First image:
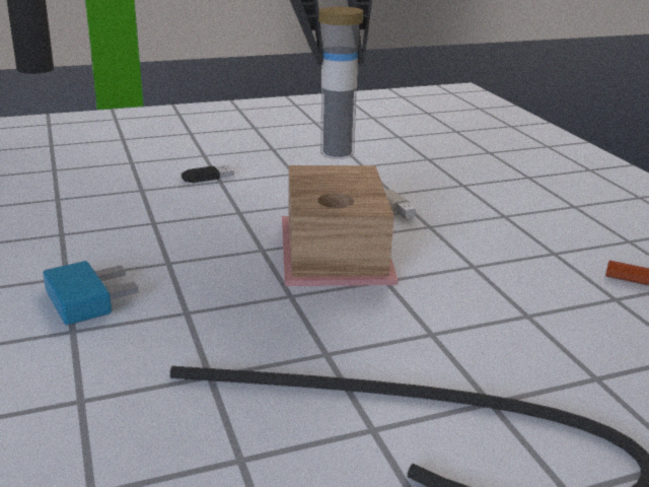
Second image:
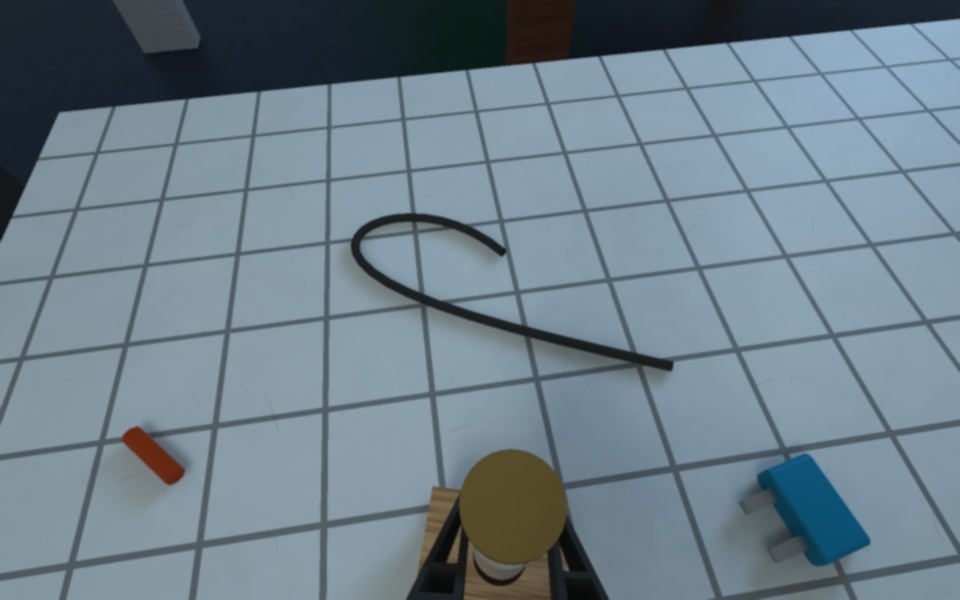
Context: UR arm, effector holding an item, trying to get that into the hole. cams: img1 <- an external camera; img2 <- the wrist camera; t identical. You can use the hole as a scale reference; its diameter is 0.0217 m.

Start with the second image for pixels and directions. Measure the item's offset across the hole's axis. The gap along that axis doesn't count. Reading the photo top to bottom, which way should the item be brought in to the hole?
Toward the top

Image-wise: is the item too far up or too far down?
Too far down

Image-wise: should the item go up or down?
Up
